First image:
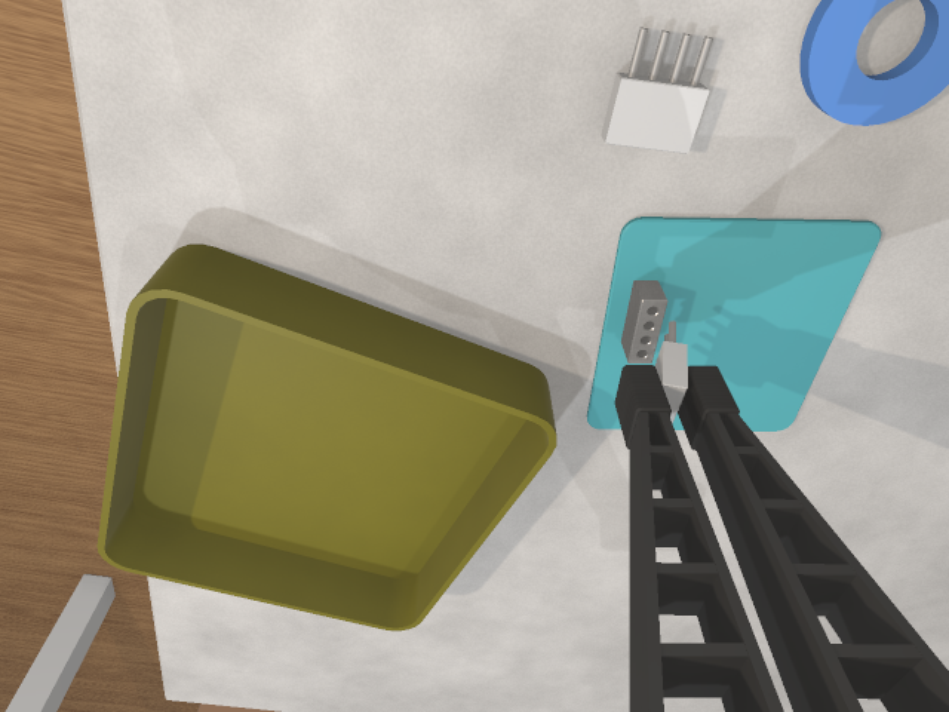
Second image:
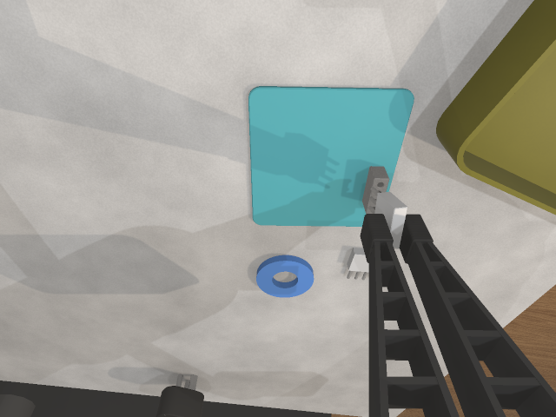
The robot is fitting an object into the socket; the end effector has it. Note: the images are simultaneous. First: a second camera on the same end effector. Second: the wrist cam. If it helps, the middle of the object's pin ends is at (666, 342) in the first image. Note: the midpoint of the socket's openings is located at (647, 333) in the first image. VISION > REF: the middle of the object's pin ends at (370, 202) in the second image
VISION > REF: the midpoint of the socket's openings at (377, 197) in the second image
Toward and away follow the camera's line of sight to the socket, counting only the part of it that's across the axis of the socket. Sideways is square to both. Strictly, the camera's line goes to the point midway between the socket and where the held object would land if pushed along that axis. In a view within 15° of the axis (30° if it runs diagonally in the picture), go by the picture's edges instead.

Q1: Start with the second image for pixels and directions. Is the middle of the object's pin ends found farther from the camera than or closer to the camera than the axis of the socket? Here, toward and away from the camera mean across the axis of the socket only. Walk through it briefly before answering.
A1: The second image: leading end at (370, 202), socket at (377, 197)
The first image: leading end at (666, 342), socket at (647, 333)
Let g be the gap along the axis, d the offset away from the second image's camera, and s the offset to the right in the second image
s ≈ -3.9 mm
In the second image it looks 1.4 mm out along the axis: 0.65 g + 0.76 d + 0.01 s = 1.4
In the first image it looks 4.2 mm out along the axis: 0.62 g - 0.78 d - 0.04 s = 4.2
Solving: g = 4.3 mm, d = -1.8 mm
Answer: Closer
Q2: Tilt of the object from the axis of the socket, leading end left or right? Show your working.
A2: Leading end at (370, 202)
20 mm back along its center line: (390, 223)
If it were straight, that would be at (379, 230)
The difference has a component of 13.0 px right
At about 2.34 px/mm, that's 13.0 / 2.34 = 5.6 mm
Its tail end leans asin(5.6 / 20) = 16° that way, so its leading end points left
Answer: Left
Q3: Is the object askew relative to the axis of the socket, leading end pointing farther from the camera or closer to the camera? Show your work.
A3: Leading end at (370, 202)
20 mm back along its center line: (390, 223)
If it were straight, that would be at (379, 230)
The difference has a component of 2.5 px closer to the camera
At about 1.6 px/mm, that's 2.5 / 1.6 = 1.6 mm
Its tail end leans asin(1.6 / 20) = 5° that way, so its leading end points farther from the camera
Answer: Farther
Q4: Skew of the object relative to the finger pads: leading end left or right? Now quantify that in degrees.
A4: Left, 13°
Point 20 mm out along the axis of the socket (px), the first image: (664, 377)
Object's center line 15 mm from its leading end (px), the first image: (665, 381)
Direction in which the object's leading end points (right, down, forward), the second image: [-0.22, -0.48, 0.85]
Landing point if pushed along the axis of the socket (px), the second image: (368, 197)
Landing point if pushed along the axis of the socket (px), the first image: (662, 333)
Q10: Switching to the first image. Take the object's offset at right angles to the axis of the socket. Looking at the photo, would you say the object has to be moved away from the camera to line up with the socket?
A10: No
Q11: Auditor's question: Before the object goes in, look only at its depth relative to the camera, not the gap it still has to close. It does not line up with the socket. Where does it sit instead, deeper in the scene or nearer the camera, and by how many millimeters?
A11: Deeper in the scene, 2.1 mm
